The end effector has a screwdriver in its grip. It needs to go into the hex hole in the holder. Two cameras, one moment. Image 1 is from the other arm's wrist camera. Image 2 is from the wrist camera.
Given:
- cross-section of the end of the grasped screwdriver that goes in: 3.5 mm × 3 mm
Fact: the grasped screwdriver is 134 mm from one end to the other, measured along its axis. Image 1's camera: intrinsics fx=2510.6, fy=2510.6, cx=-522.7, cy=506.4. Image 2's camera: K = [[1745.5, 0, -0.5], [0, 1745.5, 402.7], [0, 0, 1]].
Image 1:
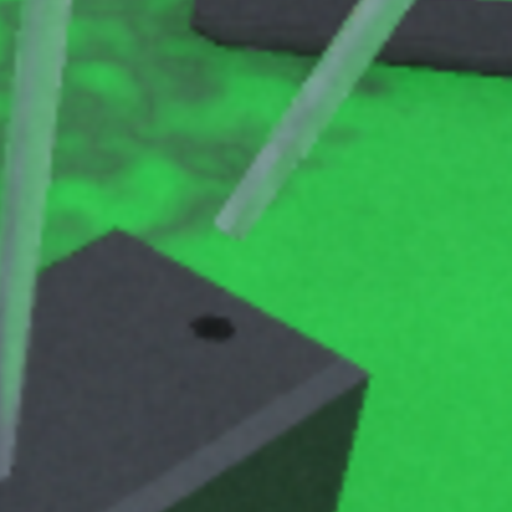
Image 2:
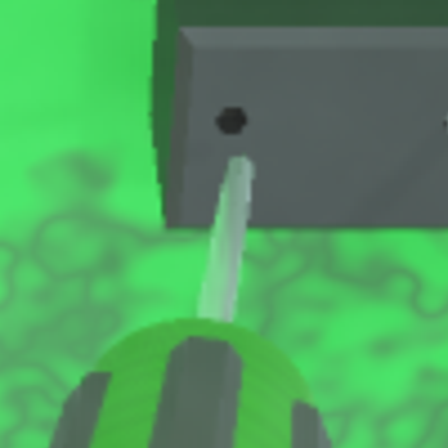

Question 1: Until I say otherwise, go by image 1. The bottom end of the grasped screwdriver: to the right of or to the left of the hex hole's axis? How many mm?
0.1 mm left

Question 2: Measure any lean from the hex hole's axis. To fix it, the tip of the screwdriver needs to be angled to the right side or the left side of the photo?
It needs to be angled to the right side.

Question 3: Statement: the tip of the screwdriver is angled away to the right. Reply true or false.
false

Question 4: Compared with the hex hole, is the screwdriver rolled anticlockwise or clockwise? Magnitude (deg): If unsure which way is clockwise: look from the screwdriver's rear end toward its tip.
Can't tell exactly from this view: probably between 12° clockwise and 26° anticlockwise. A closer look or another angle would help.

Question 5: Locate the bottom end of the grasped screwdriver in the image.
(230, 228)

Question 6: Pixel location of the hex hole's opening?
(212, 328)

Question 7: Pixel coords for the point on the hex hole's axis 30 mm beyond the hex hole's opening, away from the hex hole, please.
(266, 44)

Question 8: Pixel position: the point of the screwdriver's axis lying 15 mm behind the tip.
(317, 101)

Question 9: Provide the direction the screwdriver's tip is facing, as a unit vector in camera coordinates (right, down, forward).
[-0.27, 0.63, 0.73]

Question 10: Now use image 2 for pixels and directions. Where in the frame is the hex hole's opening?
(231, 120)

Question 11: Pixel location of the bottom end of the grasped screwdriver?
(239, 168)

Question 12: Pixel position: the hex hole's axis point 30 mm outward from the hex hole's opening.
(258, 255)

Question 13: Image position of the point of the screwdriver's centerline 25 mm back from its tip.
(230, 226)

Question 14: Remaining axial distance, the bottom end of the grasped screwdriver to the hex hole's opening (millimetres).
11.1 mm

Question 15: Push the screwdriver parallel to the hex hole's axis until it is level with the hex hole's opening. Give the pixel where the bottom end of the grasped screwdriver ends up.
(230, 122)

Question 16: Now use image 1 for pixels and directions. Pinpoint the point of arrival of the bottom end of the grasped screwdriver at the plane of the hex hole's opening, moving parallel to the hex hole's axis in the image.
(212, 326)
